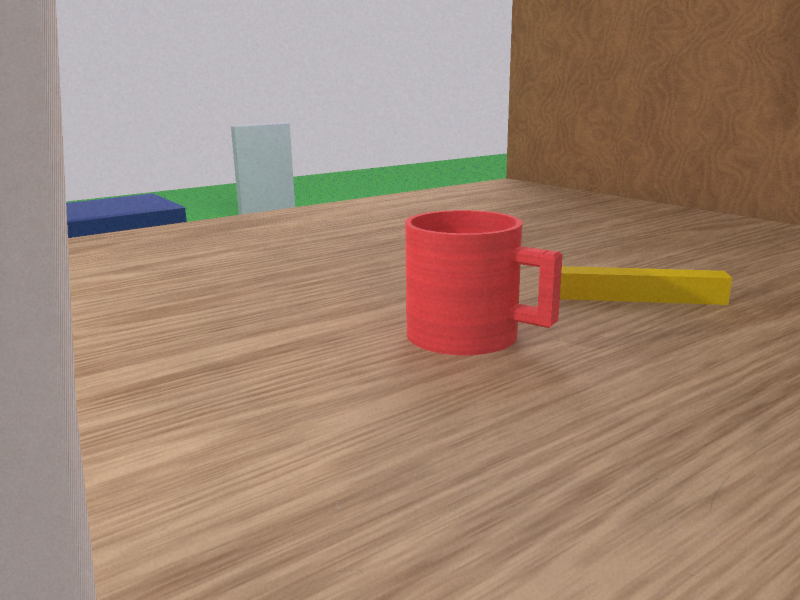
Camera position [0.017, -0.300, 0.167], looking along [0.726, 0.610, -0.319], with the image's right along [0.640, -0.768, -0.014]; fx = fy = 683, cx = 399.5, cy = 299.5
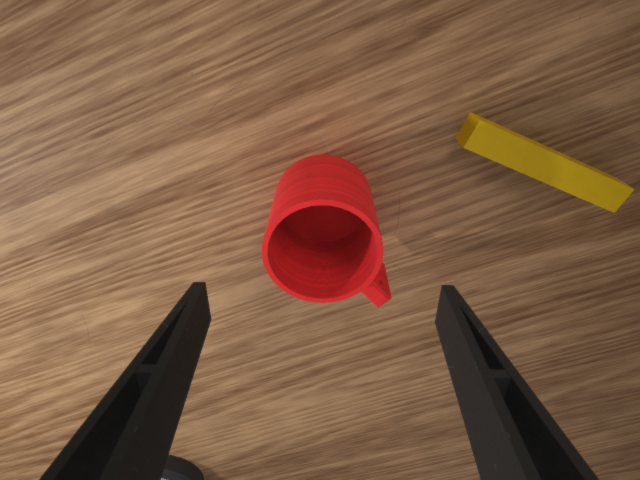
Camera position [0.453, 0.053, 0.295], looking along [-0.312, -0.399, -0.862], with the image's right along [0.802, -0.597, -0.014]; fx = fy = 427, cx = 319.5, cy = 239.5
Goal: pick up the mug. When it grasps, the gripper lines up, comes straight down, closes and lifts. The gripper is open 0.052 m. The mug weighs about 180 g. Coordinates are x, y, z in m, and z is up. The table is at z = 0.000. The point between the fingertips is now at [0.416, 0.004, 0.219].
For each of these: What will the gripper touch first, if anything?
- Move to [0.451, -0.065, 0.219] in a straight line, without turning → Nothing
